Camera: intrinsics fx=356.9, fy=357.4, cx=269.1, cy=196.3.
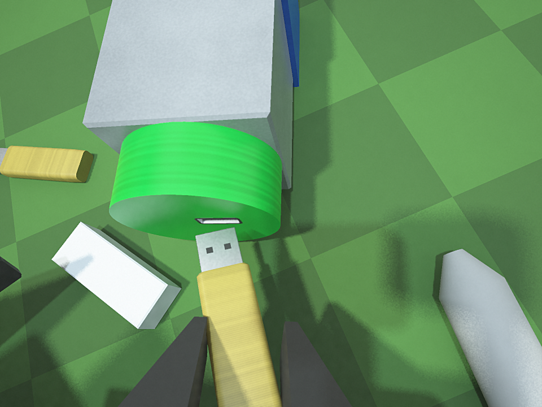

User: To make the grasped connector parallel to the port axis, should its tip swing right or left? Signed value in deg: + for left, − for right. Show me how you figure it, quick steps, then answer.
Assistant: Tip at (215, 233)
30 mm back along its center line: (236, 335)
If it were straight, that would be at (206, 340)
The difference has a component of 28.5 px right
At about 3.74 px/mm, that's 28.5 / 3.74 = 7.6 mm
Its tail end leans asin(7.6 / 30) = 15° that way, so its tip points left
So: -15
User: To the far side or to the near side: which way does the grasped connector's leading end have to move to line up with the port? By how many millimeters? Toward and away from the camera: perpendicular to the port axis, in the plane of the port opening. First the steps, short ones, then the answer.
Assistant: Tip at (215, 233), port at (218, 220)
Gap along the axis ≈ 4.4 mm
Pushed straight in, it lands at (217, 220)
Its miss has a component of 0.7 px to the near side
Scale that way ≈ 0.87 px/mm
Offset = 0.7 / 0.87 = 0.8 mm
So: far side, 0.8 mm
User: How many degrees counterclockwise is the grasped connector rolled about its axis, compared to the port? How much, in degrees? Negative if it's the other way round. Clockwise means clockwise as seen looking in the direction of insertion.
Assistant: -13
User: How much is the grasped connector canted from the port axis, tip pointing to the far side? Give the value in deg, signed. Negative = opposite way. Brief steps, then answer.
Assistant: If it were straight, the grasped connector would be seen about 77° from end-on
It's seen about 65° from end-on
Its tail end leans 77 - 65 = 12° to the near side, so its tip points to the far side
So: 12
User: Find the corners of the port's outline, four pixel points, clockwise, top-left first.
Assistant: (196, 218), (236, 218), (240, 223), (202, 223)
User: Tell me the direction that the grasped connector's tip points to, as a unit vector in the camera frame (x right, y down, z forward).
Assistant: [-0.25, -0.84, 0.48]
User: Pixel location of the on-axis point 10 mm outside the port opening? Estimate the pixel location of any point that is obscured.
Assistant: (216, 253)
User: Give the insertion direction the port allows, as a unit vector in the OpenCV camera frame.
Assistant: [0.03, -0.94, 0.34]
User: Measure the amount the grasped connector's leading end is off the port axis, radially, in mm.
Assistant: 1.0 mm
